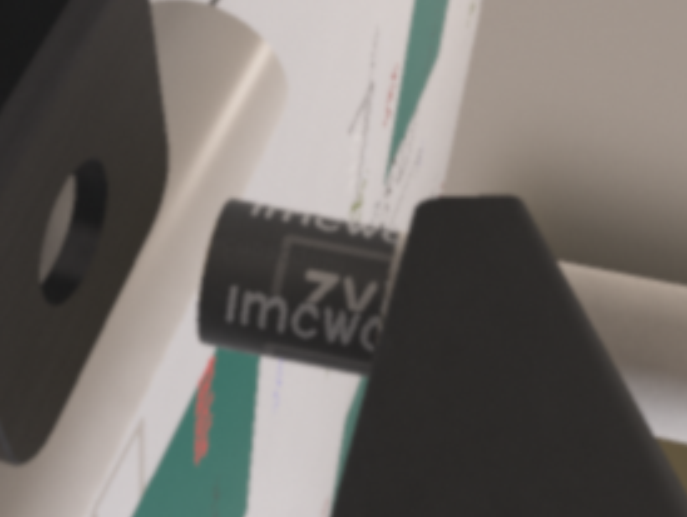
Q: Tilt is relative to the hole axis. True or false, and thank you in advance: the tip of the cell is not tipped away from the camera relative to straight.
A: True
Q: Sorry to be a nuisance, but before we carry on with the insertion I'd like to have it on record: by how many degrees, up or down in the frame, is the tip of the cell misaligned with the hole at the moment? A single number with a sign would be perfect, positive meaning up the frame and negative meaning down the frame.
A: -5°
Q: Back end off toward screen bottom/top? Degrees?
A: Toward screen top, 5°
